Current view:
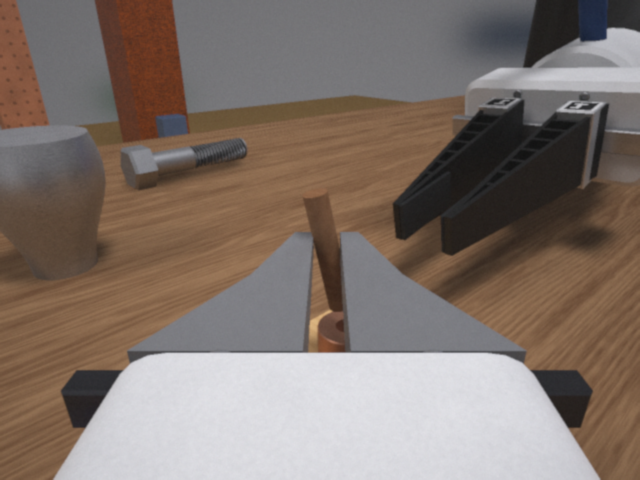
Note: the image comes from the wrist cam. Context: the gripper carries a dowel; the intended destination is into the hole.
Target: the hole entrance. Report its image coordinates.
(346, 325)

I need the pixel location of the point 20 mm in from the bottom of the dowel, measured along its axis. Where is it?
(328, 252)

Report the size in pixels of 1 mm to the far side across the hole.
1.7

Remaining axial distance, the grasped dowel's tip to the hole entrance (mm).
10.3 mm

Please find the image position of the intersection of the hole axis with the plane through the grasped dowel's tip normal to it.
(347, 300)

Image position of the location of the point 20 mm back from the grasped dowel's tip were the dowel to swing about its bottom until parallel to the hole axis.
(341, 251)

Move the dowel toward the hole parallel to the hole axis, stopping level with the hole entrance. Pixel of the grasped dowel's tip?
(339, 330)

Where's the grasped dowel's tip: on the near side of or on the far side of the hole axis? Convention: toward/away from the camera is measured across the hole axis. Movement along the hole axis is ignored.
Near side

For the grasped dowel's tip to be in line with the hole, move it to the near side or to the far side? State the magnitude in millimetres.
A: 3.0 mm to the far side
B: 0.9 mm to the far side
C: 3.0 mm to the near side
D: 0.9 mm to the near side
A

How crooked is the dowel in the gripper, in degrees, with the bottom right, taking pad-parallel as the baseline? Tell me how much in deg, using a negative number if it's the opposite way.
11

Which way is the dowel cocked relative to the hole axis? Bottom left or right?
Right
